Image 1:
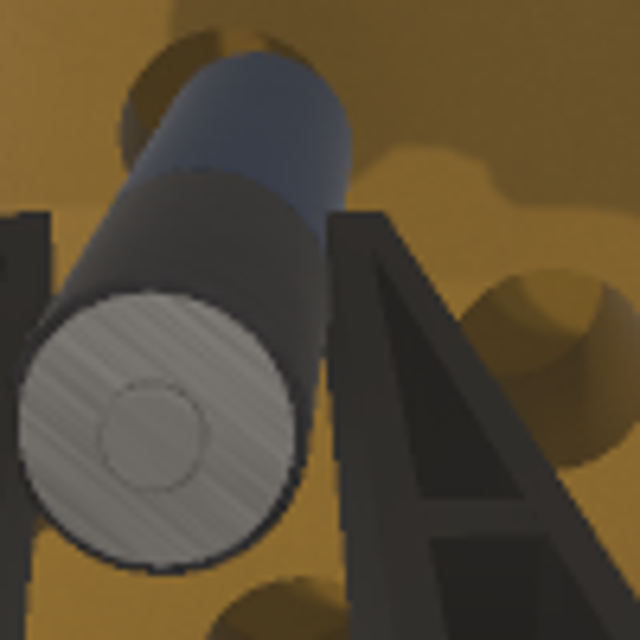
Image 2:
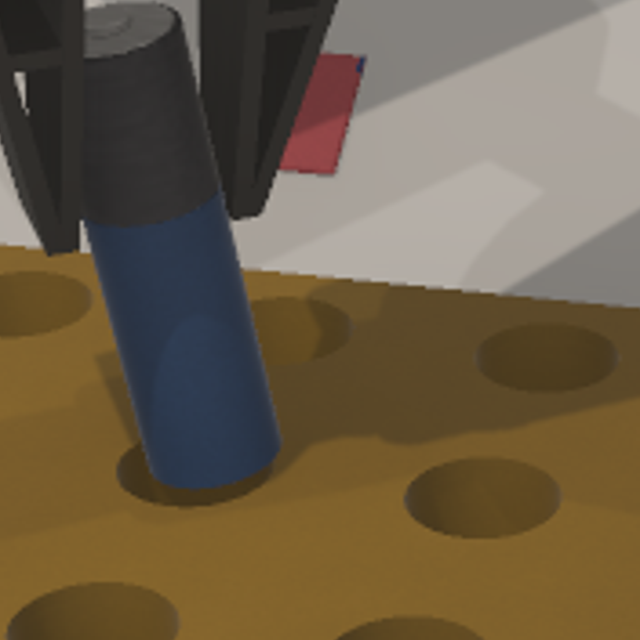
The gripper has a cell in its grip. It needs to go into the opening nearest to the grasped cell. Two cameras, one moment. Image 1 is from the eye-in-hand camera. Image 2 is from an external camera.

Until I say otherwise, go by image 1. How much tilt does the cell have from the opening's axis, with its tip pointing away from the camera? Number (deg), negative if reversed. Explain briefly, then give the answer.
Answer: Tip at (258, 144)
50 mm back along its center line: (154, 430)
If it were straight, that would be at (299, 482)
The difference has a component of 61.9 px closer to the camera
At about 20.55 px/mm, that's 61.9 / 20.55 = 3.0 mm
Its tail end leans asin(3.0 / 50) = 3° that way, so its tip points farther from the camera
Answer: 3
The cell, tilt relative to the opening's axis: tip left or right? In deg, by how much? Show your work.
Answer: Tip at (258, 144)
50 mm back along its center line: (154, 430)
If it were straight, that would be at (299, 482)
The difference has a component of 138.9 px left
At about 21.7 px/mm, that's 138.9 / 21.7 = 6.4 mm
Its tail end leans asin(6.4 / 50) = 7° that way, so its tip points right
Answer: 7 deg right
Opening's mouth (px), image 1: (228, 134)
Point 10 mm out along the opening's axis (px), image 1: (231, 178)
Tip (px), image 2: (216, 455)
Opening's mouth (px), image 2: (195, 466)
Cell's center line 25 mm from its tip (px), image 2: (164, 251)
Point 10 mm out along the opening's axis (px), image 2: (188, 385)
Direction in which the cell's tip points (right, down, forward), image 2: [0.10, 0.84, 0.54]
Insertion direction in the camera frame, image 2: [-0.04, 0.85, 0.52]
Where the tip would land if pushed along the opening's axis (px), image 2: (216, 463)
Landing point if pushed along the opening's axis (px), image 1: (257, 140)
